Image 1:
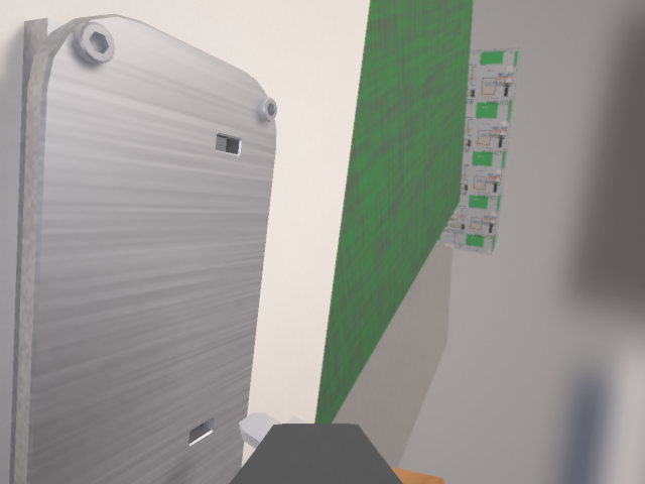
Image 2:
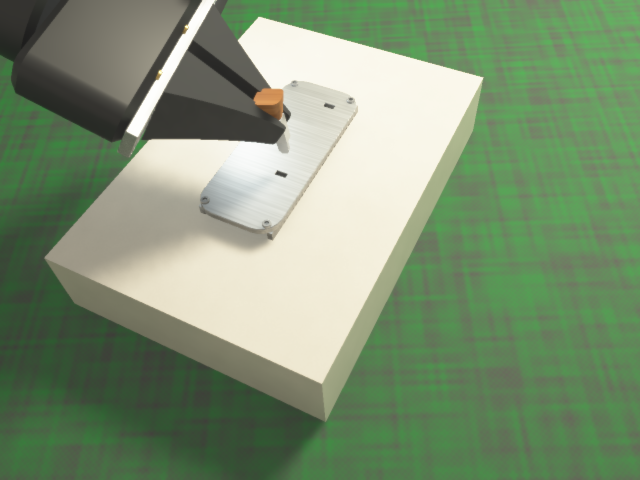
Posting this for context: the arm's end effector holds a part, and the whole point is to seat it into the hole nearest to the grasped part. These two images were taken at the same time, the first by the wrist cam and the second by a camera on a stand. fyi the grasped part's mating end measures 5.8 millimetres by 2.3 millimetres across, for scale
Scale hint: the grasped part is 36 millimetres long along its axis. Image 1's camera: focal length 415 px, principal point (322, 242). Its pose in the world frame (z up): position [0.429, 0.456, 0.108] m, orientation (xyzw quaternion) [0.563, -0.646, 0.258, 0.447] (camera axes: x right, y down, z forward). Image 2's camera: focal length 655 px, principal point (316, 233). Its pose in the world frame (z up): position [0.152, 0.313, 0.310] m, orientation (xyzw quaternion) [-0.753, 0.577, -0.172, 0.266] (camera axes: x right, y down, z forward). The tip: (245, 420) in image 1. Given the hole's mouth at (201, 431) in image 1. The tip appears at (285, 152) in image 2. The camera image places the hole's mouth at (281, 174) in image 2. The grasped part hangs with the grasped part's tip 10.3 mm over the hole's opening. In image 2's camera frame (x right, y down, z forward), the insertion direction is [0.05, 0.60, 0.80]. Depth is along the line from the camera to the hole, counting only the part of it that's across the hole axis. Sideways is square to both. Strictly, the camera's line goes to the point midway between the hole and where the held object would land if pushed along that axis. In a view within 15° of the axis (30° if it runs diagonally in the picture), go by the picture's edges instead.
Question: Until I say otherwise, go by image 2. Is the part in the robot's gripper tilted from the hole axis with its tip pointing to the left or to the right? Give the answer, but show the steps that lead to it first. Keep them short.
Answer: Tip at (285, 152)
30 mm back along its center line: (271, 107)
If it were straight, that would be at (280, 109)
The difference has a component of 8.2 px to the left
At about 2.07 px/mm, that's 8.2 / 2.07 = 4.0 mm
Its rear end leans asin(4.0 / 30) = 8° that way, so its tip points to the right
So: right
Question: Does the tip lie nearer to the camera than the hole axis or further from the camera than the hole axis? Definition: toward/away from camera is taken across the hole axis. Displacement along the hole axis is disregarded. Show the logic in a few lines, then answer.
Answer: Image 2: tip at (285, 152), hole at (281, 174)
Image 1: tip at (245, 420), hole at (201, 431)
Let g be the gap along the axis, d the offset away from image 2's camera, and s the offset to the right in image 2
s ≈ 3.8 mm
In image 2 it looks 10.7 mm out along the axis: 0.67 g + 0.74 d - 0.01 s = 10.7
In image 1 it looks 6.3 mm out along the axis: 0.83 g - 0.54 d + 0.15 s = 6.3
Solving: g = 10.3 mm, d = 5.2 mm
So: further
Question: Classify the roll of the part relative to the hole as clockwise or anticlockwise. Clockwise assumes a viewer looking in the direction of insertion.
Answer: anticlockwise
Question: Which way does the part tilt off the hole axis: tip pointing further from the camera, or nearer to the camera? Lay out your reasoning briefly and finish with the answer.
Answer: If it were straight, the part would be seen about 44° from end-on
It's seen about 50° from end-on
Its rear end leans 50 - 44 = 6° further from the camera, so its tip points nearer to the camera
So: nearer
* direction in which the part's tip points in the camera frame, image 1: [-0.78, -0.17, 0.60]
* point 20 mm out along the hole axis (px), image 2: (277, 147)
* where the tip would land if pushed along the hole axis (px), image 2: (287, 166)
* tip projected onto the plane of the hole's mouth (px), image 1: (205, 401)
